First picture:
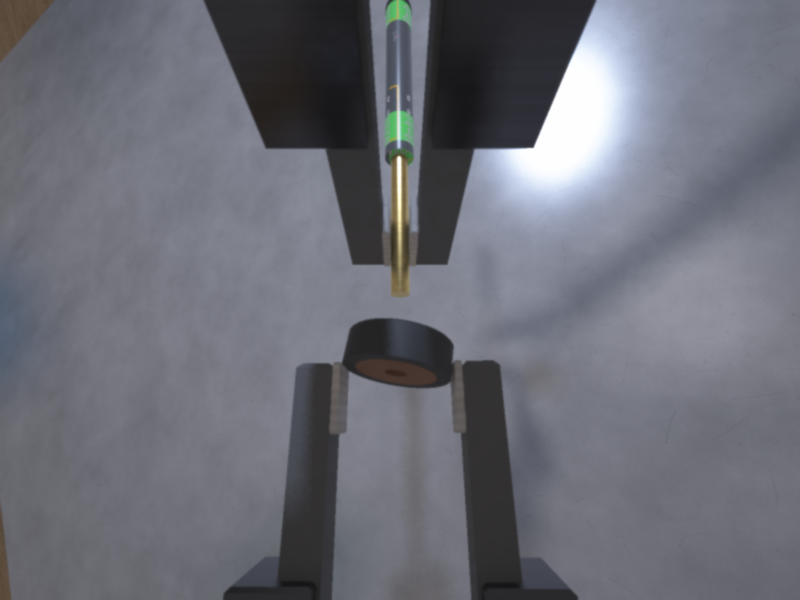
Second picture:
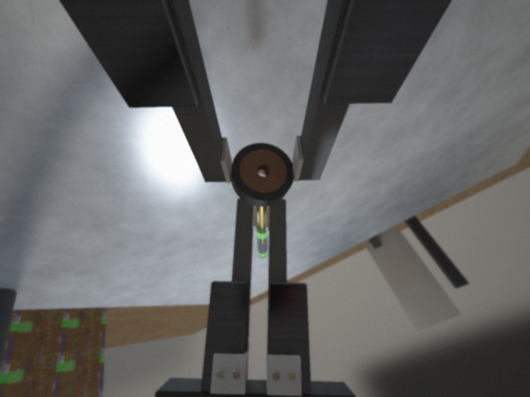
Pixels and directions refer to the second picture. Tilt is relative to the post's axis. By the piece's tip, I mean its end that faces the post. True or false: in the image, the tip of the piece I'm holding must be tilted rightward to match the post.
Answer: True
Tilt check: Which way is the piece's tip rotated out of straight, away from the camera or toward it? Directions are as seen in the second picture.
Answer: The tip is rotated 10° away from the camera.
